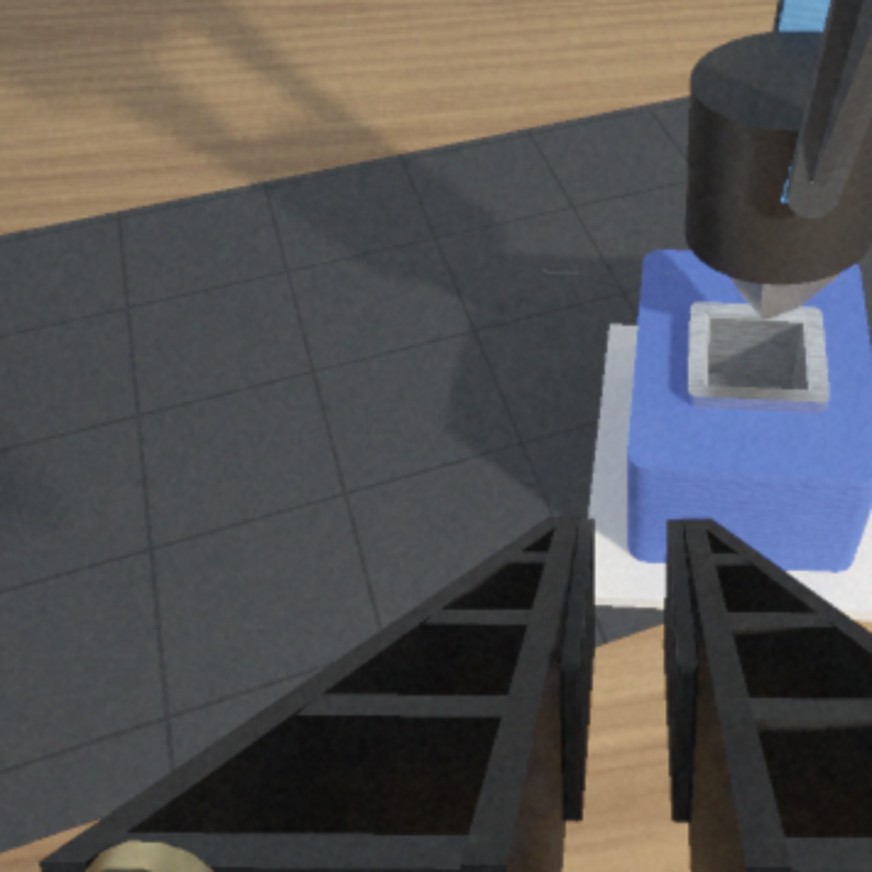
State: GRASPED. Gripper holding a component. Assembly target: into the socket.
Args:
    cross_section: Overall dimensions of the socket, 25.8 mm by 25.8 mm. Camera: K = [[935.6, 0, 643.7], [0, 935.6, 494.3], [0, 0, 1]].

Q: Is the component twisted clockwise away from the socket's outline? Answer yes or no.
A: No

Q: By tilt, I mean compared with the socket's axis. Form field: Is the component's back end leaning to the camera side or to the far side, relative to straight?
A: The back end leans 1.6° to the far side.

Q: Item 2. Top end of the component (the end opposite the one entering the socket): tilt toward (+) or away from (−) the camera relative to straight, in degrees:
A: -1.6°

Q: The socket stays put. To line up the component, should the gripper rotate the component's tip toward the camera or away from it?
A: Rotate the tip 1.6° away from the camera.

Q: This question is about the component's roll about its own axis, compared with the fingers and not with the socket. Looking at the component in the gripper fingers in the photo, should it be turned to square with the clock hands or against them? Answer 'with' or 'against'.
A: with

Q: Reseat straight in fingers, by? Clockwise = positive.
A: +27.4°

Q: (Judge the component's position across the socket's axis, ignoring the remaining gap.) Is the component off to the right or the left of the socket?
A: It's off to the right.

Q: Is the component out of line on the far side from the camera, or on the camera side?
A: On the far side from the camera, 5.1 mm.

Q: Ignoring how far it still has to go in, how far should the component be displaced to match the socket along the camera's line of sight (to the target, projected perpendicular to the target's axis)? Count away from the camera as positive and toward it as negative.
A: -5.1 mm
